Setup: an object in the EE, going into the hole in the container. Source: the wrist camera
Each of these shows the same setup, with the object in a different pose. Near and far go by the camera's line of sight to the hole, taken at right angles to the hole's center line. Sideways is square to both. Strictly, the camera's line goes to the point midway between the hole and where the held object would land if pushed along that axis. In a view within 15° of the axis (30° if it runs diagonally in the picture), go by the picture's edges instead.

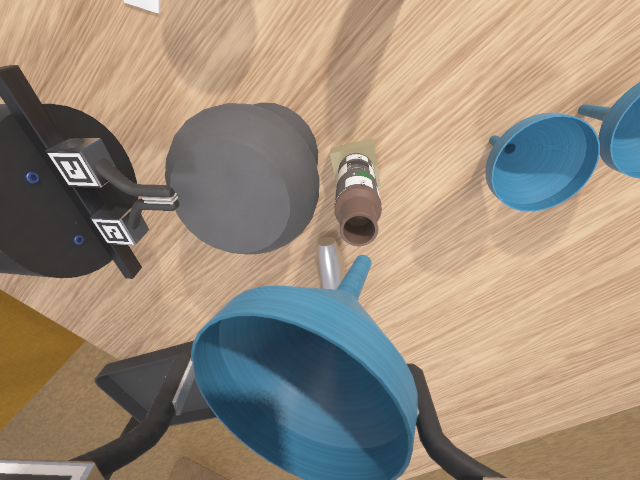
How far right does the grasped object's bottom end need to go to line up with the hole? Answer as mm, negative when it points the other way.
-1.2

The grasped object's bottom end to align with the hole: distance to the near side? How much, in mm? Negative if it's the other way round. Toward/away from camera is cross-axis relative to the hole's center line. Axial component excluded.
1.0

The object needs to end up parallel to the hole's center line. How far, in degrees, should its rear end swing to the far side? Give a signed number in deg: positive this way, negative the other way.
5

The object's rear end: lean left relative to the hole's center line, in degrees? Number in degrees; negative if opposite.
16

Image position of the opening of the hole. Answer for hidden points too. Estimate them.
(358, 230)

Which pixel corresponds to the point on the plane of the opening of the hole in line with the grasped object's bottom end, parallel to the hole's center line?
(361, 231)

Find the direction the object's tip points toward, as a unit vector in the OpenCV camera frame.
[0.36, -0.43, 0.83]

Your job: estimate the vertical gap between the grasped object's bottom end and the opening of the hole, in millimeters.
26.9

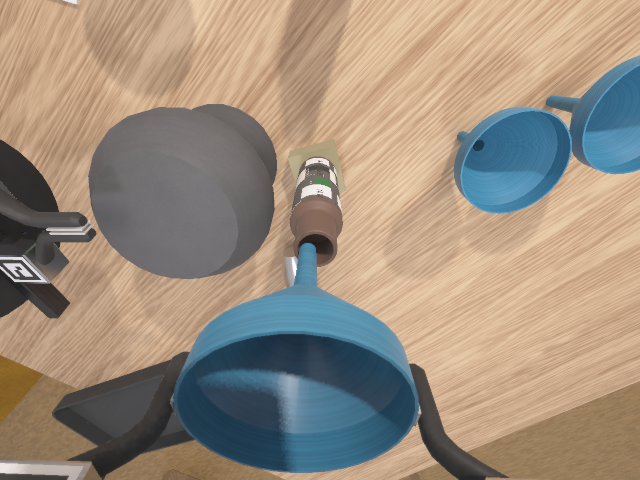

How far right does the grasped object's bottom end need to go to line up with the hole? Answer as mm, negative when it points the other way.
3.3

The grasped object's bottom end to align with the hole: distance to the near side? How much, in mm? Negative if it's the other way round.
-0.7

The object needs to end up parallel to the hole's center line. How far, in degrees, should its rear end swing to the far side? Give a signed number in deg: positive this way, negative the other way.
0

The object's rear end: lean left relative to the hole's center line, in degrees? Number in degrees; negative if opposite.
0

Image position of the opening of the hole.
(315, 249)

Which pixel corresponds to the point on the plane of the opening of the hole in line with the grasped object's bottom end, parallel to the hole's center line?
(308, 248)

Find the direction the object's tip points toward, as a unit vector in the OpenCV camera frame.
[0.00, -0.51, 0.86]

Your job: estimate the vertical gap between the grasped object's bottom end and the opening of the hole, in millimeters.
1.6

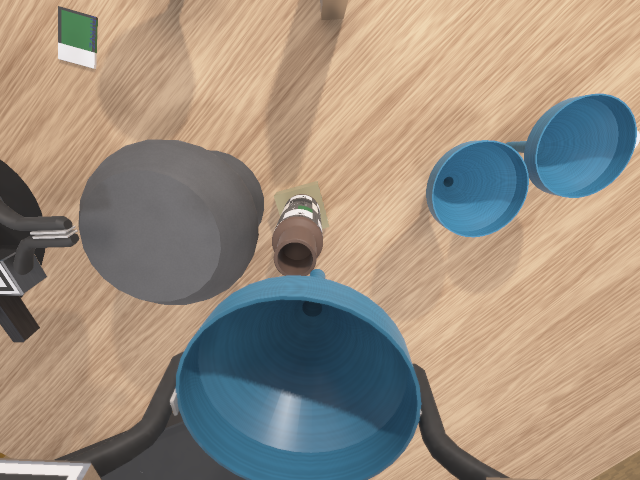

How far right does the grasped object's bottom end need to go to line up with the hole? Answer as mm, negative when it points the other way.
-10.3

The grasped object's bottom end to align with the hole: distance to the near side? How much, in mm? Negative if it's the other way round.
6.7

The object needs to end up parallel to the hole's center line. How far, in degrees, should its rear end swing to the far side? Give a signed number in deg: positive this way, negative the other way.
0

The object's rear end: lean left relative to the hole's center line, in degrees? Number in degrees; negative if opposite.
5

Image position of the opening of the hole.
(295, 259)

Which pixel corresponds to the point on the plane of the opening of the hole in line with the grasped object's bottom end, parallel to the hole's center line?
(317, 274)

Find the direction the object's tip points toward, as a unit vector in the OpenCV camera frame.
[0.06, -0.30, 0.95]

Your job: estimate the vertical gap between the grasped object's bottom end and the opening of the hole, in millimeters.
2.2

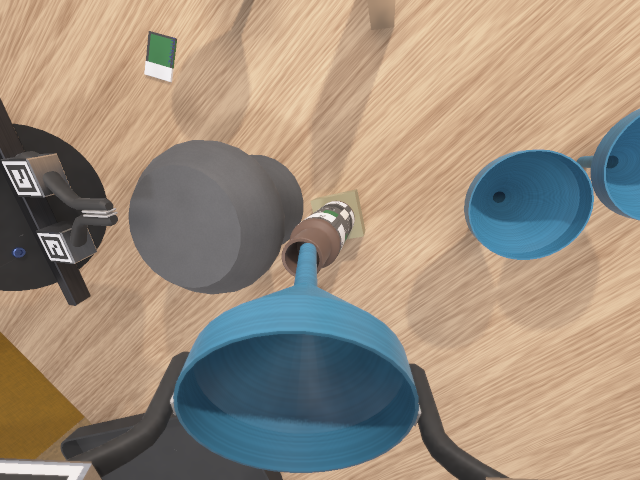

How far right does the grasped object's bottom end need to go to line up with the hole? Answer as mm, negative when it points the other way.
-3.5

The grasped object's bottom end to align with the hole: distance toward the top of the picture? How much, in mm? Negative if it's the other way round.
-5.0

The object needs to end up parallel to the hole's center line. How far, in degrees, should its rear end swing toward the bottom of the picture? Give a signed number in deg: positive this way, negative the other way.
-16

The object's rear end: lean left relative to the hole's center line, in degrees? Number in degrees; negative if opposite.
-11

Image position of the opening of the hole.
(301, 258)

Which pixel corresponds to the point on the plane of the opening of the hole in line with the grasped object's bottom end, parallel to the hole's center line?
(309, 248)

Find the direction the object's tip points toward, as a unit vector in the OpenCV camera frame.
[0.00, -0.51, 0.86]

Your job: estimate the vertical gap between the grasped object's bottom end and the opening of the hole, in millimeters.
2.4

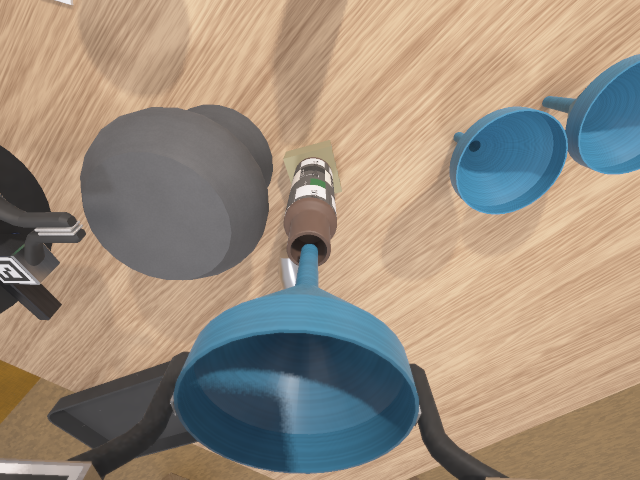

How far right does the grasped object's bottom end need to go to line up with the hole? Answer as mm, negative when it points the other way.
-0.4

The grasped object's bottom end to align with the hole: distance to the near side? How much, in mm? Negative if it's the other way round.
0.0

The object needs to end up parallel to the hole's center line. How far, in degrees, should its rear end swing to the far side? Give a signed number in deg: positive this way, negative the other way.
0

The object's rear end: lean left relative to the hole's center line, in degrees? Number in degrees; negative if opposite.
1

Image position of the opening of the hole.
(308, 250)

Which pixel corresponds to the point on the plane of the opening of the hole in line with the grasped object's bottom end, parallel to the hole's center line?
(309, 250)

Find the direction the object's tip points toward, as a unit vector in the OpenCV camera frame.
[0.01, -0.50, 0.86]

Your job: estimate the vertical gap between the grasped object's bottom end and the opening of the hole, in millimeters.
0.2

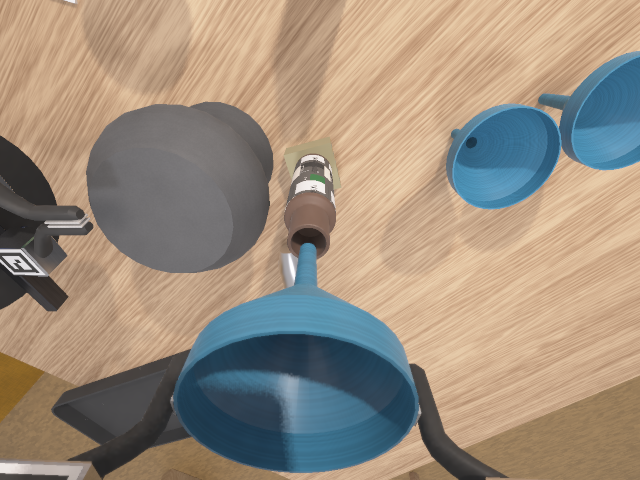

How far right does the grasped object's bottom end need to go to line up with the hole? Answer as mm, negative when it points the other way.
0.0

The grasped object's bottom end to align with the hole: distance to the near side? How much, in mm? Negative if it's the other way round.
0.0

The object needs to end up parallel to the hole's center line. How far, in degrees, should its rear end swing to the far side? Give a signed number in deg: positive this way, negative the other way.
0

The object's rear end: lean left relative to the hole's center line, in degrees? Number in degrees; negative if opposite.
0

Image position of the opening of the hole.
(308, 243)

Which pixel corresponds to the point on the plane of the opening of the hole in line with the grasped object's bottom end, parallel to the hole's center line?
(308, 243)

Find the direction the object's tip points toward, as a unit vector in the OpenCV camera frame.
[0.00, -0.51, 0.86]

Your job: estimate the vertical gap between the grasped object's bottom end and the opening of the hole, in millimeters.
5.5

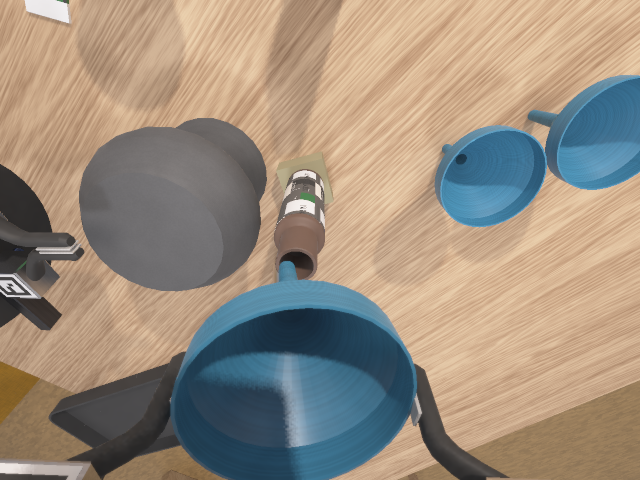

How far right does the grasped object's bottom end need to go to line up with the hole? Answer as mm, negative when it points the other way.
4.0

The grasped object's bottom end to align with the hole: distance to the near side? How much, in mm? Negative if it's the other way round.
-0.9

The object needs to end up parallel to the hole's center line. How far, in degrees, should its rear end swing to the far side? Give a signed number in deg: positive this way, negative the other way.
10

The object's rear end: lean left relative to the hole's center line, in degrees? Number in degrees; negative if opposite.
-7

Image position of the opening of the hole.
(296, 266)

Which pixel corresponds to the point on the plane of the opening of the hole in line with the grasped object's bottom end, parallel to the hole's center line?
(287, 263)

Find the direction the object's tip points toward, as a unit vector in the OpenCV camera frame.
[-0.14, -0.37, 0.92]

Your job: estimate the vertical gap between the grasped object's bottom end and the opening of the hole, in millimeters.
3.7

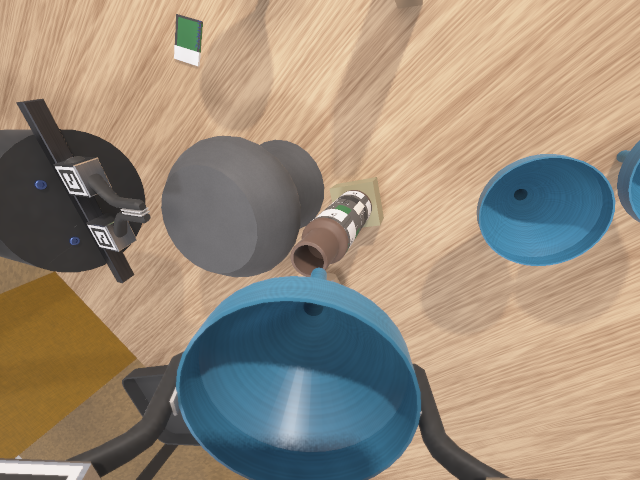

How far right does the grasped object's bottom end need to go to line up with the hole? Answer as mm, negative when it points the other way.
-8.2

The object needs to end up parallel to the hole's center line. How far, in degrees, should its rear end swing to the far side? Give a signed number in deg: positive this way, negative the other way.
12

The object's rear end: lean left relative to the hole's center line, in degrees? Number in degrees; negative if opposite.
-10

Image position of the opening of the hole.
(308, 260)

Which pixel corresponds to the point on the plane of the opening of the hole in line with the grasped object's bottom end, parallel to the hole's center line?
(326, 264)

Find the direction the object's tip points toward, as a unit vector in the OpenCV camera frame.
[0.07, -0.31, 0.95]

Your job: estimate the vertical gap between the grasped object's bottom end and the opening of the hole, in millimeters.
10.7
